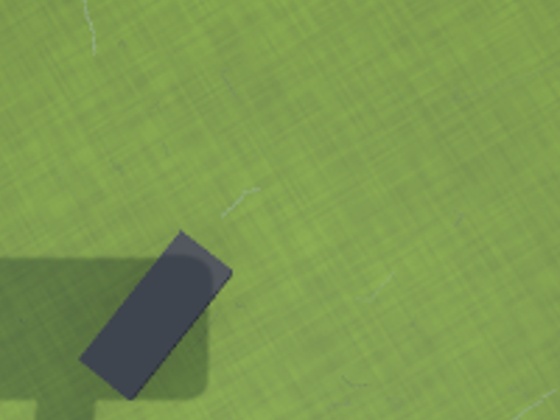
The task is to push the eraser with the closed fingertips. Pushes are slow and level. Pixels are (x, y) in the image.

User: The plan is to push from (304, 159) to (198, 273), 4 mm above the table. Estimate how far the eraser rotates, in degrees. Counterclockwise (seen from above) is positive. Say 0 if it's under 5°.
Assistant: 0
